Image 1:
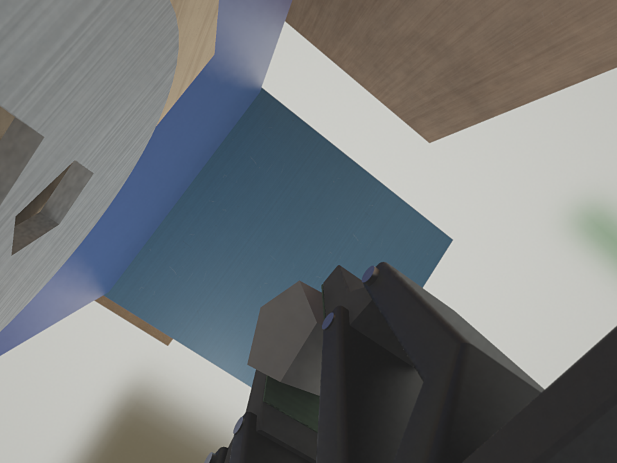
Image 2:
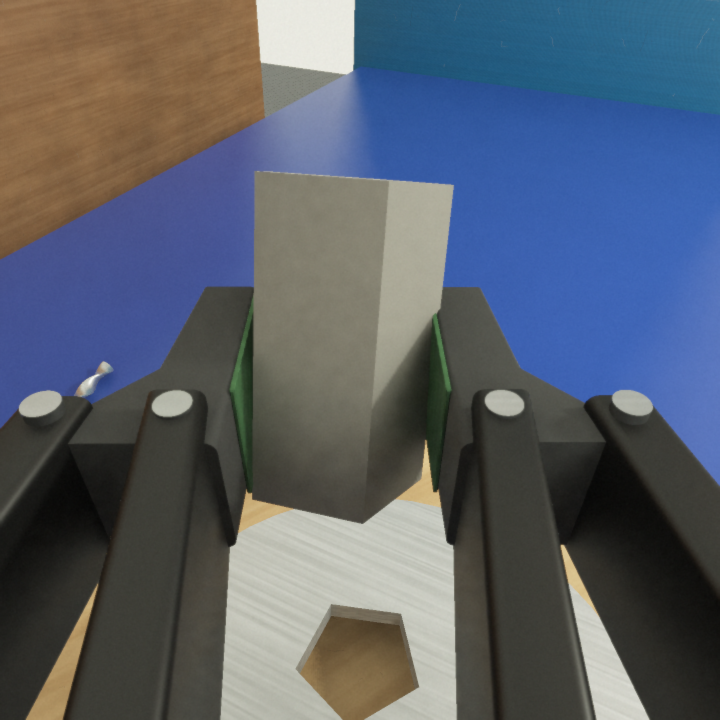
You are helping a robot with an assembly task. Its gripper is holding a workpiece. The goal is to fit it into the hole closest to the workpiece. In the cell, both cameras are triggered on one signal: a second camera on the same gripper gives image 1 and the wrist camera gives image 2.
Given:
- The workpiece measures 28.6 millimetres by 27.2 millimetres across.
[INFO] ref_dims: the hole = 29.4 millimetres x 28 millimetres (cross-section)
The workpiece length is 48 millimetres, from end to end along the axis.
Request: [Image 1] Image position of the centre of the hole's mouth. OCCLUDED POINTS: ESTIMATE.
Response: (53, 205)
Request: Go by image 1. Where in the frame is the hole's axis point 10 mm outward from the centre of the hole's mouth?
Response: (88, 228)
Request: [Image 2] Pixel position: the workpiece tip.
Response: (332, 475)
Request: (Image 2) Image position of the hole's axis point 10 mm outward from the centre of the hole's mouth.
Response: (360, 637)
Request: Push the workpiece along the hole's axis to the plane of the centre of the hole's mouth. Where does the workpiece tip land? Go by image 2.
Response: (333, 657)
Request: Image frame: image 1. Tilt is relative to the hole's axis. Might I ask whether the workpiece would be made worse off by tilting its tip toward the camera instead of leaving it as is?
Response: Yes
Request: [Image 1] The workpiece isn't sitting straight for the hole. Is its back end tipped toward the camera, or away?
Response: Away
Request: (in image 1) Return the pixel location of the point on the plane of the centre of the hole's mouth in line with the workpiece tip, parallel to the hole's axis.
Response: (64, 186)
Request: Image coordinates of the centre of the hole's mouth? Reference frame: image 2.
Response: (359, 657)
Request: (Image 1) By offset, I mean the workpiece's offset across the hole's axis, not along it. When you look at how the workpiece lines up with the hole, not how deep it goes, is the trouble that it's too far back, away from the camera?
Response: No
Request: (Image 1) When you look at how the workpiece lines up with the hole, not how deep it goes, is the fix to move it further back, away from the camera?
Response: Yes
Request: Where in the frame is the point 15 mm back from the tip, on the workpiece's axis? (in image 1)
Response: (317, 346)
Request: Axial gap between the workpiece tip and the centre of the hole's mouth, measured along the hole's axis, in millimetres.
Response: 67 mm
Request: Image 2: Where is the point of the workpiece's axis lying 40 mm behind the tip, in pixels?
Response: (346, 232)
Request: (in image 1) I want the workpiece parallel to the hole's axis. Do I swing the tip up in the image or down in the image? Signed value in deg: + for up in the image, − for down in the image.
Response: 8
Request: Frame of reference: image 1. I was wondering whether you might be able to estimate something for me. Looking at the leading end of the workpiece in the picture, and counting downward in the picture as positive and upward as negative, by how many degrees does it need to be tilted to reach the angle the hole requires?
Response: -8°
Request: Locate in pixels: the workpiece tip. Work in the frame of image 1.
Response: (279, 329)
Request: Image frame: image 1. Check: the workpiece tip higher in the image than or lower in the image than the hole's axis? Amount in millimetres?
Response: higher, 5 mm
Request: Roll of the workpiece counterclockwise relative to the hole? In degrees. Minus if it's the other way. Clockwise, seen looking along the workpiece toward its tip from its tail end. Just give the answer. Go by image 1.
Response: 26
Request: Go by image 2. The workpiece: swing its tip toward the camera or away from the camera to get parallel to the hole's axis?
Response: away
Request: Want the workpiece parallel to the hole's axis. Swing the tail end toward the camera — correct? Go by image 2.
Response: yes
